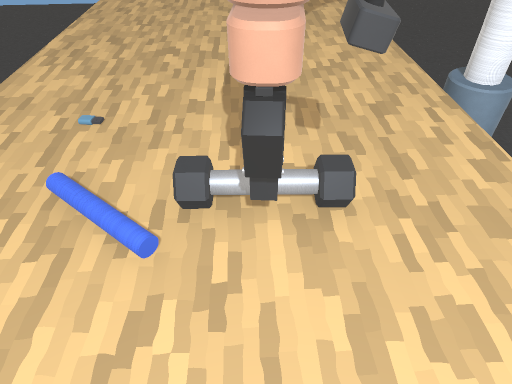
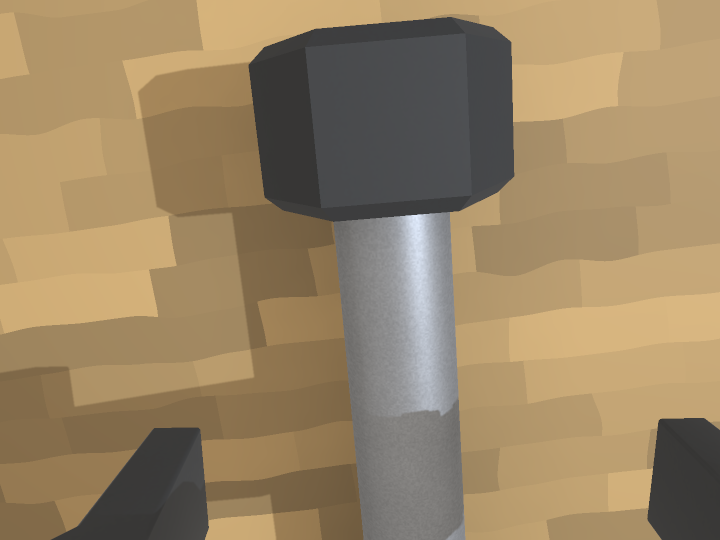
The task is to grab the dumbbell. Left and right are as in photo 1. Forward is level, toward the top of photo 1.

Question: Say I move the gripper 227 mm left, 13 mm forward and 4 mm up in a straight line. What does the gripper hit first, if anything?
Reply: Nothing
